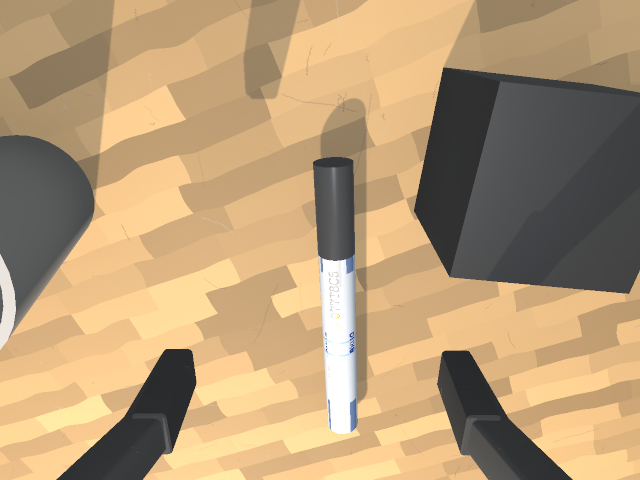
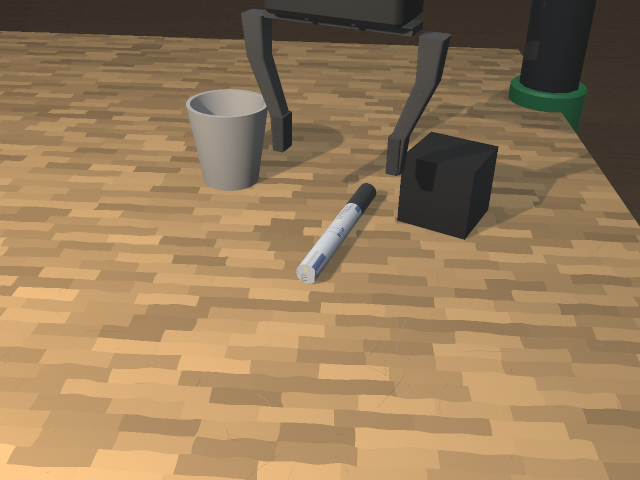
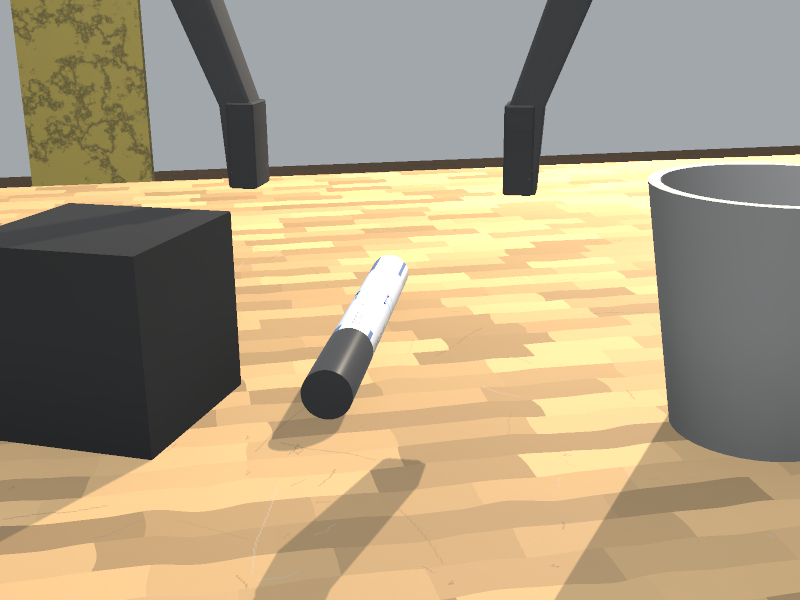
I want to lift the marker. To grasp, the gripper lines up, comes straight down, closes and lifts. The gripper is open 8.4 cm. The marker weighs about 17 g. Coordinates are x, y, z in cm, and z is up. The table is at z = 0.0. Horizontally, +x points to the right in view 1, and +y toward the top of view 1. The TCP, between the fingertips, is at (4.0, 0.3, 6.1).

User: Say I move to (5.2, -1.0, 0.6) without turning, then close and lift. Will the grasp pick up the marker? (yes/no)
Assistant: yes
